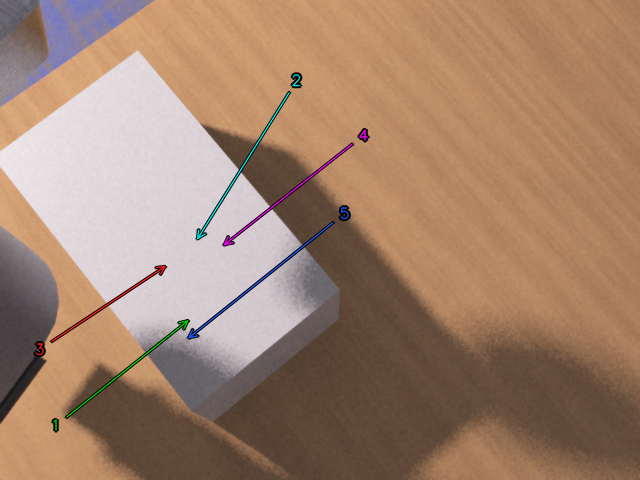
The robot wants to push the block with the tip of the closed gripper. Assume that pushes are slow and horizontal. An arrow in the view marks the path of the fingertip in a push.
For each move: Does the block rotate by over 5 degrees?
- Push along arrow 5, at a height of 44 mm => Yes.
